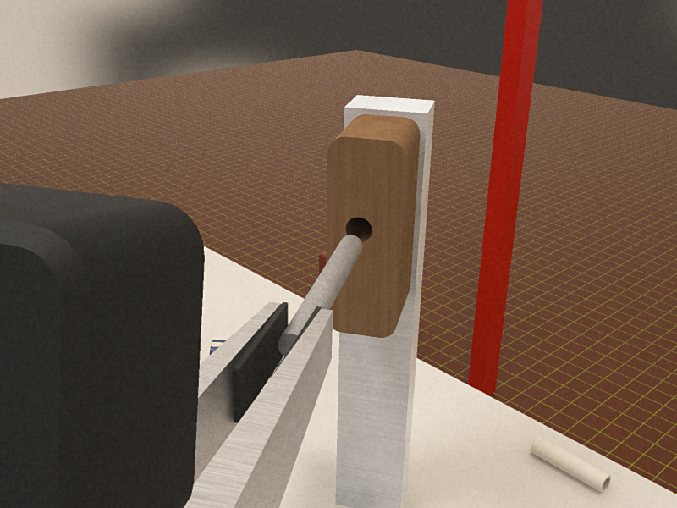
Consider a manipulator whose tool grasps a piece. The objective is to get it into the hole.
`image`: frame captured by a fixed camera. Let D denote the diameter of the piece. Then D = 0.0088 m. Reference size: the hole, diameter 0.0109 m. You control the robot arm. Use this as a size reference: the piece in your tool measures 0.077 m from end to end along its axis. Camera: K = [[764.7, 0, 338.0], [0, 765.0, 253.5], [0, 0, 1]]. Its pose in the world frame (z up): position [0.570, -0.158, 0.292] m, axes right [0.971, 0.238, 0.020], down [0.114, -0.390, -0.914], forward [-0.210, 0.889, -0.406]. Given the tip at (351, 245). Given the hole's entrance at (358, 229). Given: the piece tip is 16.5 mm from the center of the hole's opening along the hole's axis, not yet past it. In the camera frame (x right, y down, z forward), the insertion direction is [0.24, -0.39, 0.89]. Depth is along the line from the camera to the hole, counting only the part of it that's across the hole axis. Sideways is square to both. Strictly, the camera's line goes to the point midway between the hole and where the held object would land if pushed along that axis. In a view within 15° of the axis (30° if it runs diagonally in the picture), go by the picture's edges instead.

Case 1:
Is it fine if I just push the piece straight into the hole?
Yes. It's lined up and straight, so slide it straight in.

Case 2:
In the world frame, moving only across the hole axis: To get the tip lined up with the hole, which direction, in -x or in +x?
-x

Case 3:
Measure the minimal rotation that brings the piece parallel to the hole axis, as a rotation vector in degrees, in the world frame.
[0, 0, 0]

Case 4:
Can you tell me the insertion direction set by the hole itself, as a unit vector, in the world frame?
[0.00, 1.00, 0.00]

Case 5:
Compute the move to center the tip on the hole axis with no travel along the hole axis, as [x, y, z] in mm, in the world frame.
[-0.8, 0.0, 0.0]

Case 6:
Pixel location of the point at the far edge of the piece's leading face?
(346, 254)

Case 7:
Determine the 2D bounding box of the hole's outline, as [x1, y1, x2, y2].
[345, 216, 372, 242]

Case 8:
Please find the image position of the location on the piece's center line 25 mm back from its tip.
(335, 272)

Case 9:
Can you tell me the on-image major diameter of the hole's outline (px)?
27

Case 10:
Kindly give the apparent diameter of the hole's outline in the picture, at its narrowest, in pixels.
24

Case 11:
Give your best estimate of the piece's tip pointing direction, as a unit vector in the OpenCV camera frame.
[0.24, -0.39, 0.89]

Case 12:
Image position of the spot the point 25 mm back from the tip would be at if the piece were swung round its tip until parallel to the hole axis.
(335, 272)

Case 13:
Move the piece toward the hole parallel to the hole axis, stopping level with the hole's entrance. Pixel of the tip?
(360, 229)
